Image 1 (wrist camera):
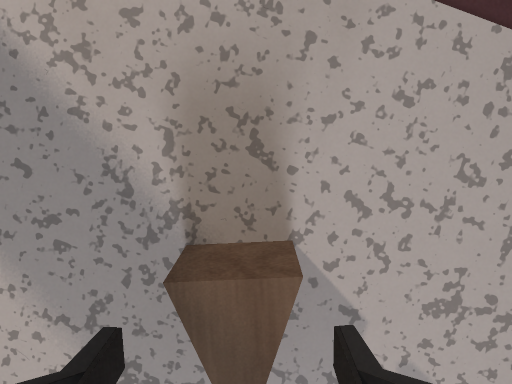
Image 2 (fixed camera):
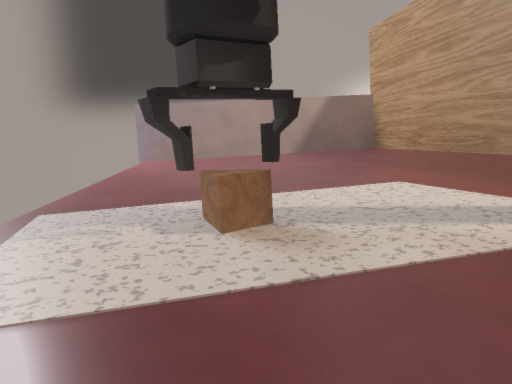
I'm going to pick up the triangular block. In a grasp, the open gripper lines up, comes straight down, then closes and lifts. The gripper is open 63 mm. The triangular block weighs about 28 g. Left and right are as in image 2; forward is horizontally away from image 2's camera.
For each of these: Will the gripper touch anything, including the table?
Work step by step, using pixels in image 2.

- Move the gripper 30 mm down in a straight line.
Path of the gripper's tip: [231, 165] to [233, 209]
Height above the table: 41 mm to 10 mm
Nothing is in the way.
Answer: No.
